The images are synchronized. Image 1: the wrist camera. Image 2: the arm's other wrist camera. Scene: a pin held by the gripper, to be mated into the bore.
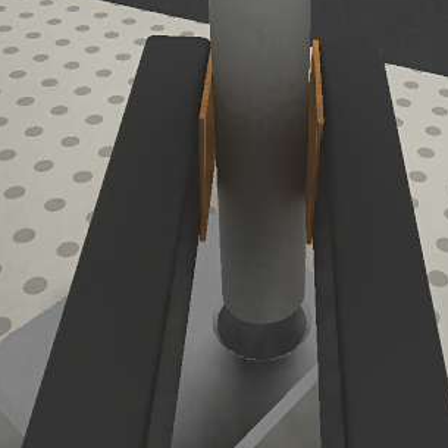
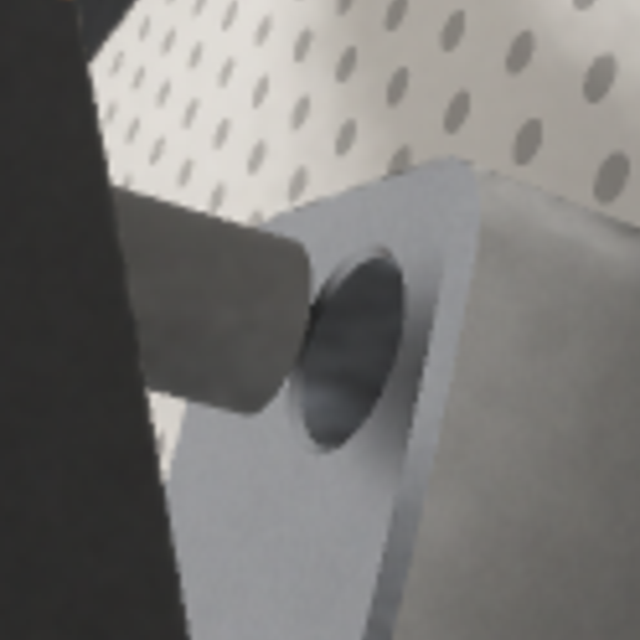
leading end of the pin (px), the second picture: [268, 327]
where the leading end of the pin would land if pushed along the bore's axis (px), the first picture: [262, 319]

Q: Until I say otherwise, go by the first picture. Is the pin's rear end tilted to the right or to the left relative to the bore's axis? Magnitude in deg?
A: left, 3 deg
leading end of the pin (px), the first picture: [263, 290]
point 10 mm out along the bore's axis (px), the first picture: [264, 275]
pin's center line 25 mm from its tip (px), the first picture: [262, 170]
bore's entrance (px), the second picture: [343, 349]
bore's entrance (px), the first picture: [262, 318]
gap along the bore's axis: 6.8 mm
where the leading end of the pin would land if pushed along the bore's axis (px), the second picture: [343, 351]
